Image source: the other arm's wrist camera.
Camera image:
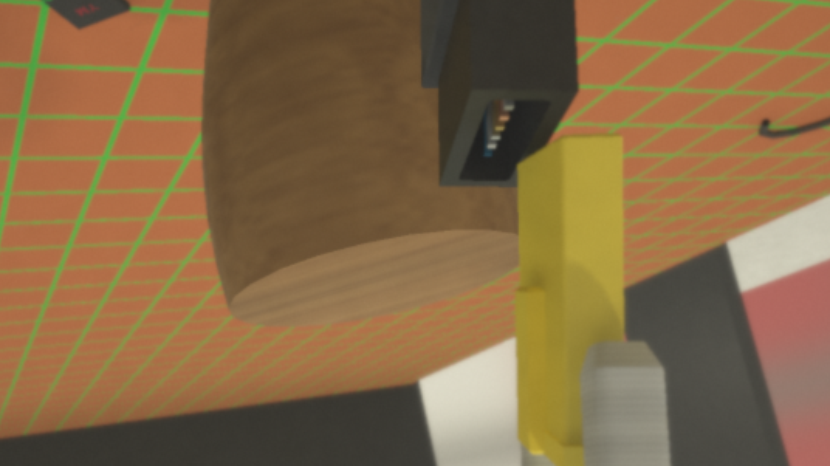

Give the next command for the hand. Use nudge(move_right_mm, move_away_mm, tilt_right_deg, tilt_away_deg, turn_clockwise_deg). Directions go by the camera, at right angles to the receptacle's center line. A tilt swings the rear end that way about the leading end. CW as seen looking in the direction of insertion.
nudge(-5.2, 3.9, 1, -15, 1)
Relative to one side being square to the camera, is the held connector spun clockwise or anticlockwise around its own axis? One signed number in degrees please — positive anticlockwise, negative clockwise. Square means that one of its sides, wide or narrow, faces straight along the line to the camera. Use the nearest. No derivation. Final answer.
-13
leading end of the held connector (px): (563, 148)
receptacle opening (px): (500, 144)
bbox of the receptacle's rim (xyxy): [457, 99, 552, 181]
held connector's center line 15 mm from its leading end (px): (566, 335)
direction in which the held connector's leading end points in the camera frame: [-0.03, -1.00, -0.09]
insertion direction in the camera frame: [0.00, -0.98, 0.18]
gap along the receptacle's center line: 2 mm
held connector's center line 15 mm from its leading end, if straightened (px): (571, 332)
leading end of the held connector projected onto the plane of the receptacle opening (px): (562, 120)
